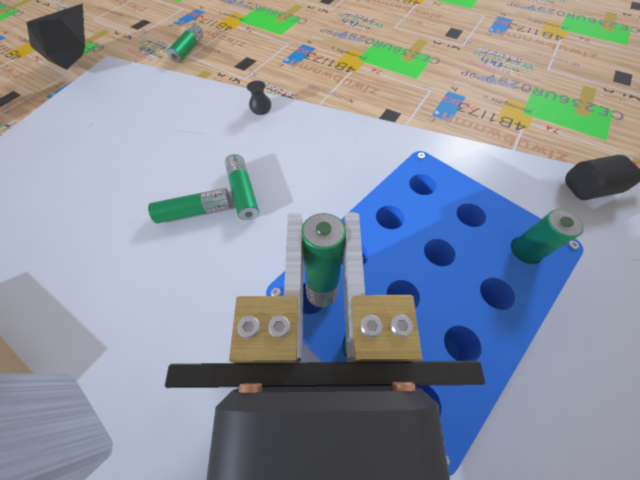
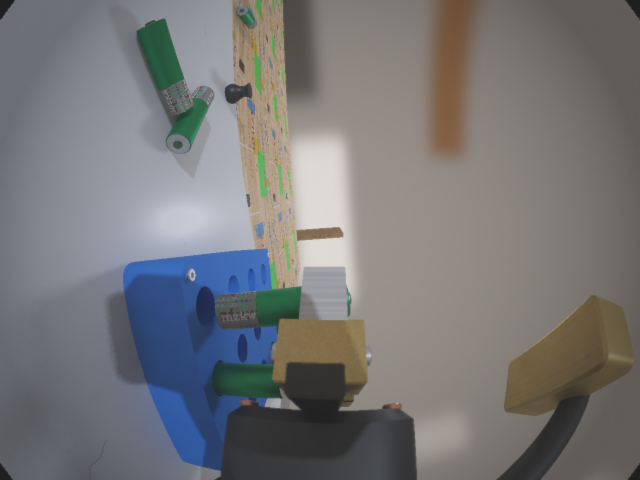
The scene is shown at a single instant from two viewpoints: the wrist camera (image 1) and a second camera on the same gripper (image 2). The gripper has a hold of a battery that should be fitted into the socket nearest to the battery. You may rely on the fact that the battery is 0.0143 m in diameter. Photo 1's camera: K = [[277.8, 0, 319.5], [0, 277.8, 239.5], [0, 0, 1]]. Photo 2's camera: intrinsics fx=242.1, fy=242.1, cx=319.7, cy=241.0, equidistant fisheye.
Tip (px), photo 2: (221, 312)
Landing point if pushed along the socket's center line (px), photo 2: (213, 312)
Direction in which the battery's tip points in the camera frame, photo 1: [0.00, 0.56, 0.83]
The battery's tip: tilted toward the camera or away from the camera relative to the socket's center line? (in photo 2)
Toward
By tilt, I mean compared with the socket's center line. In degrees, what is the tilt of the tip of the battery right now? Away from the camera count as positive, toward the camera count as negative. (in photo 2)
-4.1°
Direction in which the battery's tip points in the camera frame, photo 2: [-0.99, 0.12, -0.08]
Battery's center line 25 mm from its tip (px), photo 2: (282, 306)
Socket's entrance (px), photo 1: (309, 297)
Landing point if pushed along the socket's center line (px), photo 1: (322, 295)
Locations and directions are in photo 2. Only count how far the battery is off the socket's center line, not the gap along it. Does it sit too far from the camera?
Yes.
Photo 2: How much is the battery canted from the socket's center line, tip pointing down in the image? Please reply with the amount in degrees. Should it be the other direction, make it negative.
3.8
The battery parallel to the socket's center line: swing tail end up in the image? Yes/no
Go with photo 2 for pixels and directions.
No
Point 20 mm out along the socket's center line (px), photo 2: (255, 306)
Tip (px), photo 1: (322, 292)
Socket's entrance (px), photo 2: (206, 306)
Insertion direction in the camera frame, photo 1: [0.02, 0.48, 0.88]
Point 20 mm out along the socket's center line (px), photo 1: (306, 283)
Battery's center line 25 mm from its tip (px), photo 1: (322, 267)
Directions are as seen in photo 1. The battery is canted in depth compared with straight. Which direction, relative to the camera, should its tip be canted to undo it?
Away from the camera
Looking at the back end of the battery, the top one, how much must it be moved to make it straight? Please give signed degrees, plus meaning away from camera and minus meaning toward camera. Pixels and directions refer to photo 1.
-5.1°
